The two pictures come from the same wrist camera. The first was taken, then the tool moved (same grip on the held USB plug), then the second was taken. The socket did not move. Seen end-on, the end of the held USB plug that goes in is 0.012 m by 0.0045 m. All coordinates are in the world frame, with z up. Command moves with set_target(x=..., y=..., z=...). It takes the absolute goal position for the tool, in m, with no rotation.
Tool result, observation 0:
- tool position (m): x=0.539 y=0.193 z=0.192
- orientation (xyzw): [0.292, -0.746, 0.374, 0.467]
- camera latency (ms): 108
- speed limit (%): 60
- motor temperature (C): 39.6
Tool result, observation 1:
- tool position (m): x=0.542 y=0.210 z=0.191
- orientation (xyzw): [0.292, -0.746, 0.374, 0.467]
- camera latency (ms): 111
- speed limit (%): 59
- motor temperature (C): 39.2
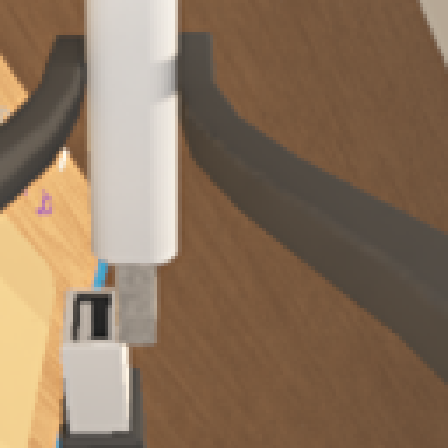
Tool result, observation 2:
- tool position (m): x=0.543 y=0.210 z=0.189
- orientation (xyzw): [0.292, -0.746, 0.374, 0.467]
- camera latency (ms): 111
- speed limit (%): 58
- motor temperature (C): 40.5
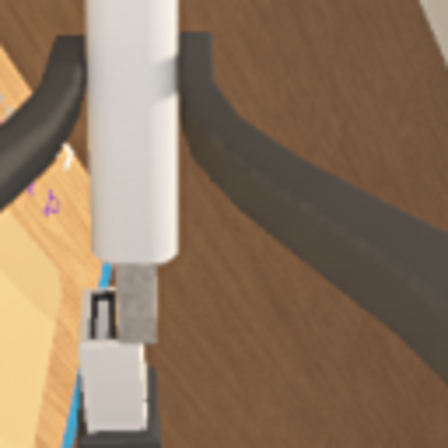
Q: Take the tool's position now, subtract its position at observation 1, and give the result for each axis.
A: x=0.001 y=0.000 z=-0.002
